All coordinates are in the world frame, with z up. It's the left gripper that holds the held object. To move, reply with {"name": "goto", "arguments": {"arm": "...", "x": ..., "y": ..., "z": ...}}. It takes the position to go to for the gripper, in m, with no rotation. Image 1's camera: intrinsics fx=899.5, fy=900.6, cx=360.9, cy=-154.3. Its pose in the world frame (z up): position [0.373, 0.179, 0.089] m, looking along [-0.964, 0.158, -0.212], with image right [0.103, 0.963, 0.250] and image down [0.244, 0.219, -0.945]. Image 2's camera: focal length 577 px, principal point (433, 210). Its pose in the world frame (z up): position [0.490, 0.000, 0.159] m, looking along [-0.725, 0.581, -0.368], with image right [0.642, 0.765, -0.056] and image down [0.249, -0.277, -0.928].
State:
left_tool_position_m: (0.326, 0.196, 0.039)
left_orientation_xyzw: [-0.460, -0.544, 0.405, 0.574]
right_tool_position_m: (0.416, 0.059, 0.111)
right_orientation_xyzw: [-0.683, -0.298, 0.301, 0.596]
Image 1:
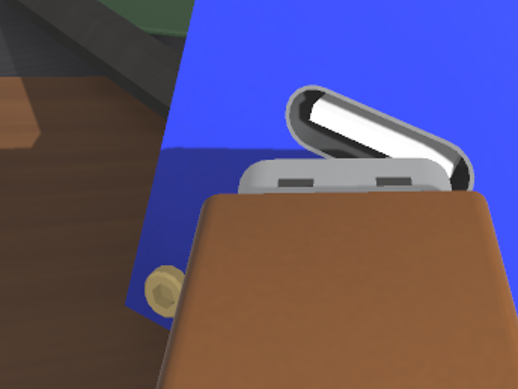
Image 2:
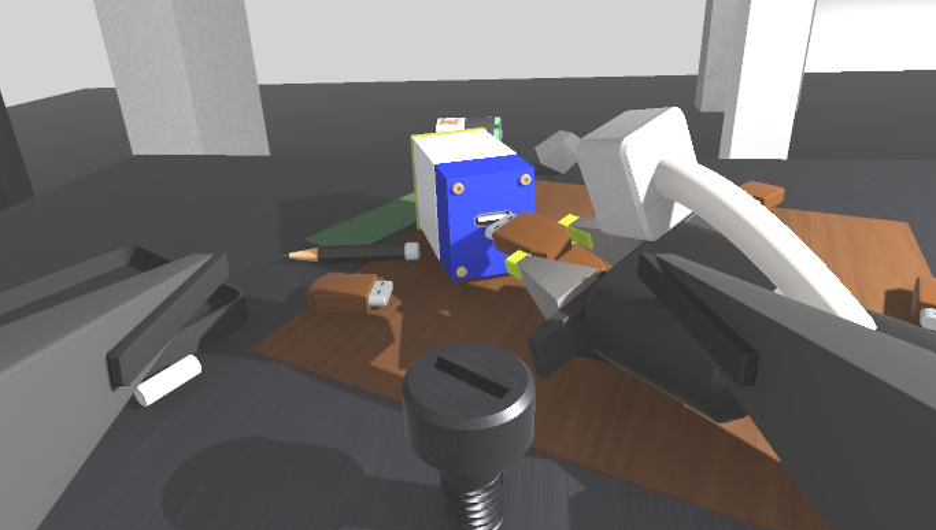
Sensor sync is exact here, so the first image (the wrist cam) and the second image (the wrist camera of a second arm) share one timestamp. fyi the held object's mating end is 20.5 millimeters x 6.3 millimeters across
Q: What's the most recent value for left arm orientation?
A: [-0.460, -0.544, 0.405, 0.574]

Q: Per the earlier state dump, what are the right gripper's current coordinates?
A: (0.416, 0.059, 0.111)

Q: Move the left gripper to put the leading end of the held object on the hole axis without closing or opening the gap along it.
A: {"name": "goto", "arguments": {"arm": "left", "x": 0.326, "y": 0.196, "z": 0.039}}
